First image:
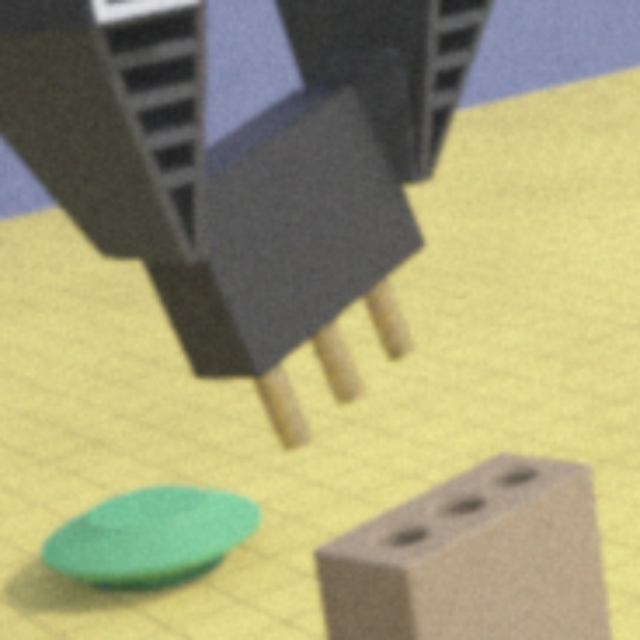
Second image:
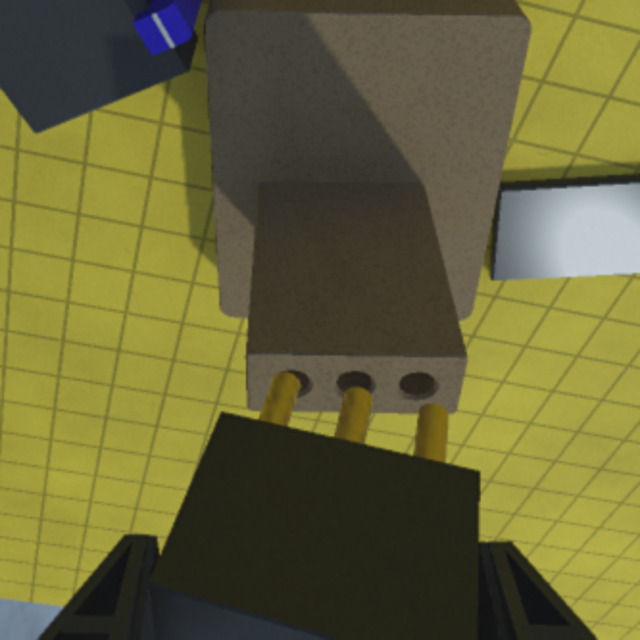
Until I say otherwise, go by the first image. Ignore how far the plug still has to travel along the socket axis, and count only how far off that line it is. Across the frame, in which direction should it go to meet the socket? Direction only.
right
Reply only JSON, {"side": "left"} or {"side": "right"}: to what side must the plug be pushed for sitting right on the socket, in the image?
{"side": "right"}
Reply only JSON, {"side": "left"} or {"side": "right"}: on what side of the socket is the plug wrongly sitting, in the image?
{"side": "left"}
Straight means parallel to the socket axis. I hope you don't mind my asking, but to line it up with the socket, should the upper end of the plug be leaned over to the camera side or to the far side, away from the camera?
Far side
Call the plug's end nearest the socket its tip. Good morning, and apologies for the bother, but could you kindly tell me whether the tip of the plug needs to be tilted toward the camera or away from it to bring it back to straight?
Toward
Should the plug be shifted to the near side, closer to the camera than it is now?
Yes
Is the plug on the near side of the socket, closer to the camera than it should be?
No
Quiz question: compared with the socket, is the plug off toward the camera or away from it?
Away from it
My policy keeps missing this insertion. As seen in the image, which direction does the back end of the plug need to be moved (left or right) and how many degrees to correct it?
Right, 13.4 degrees
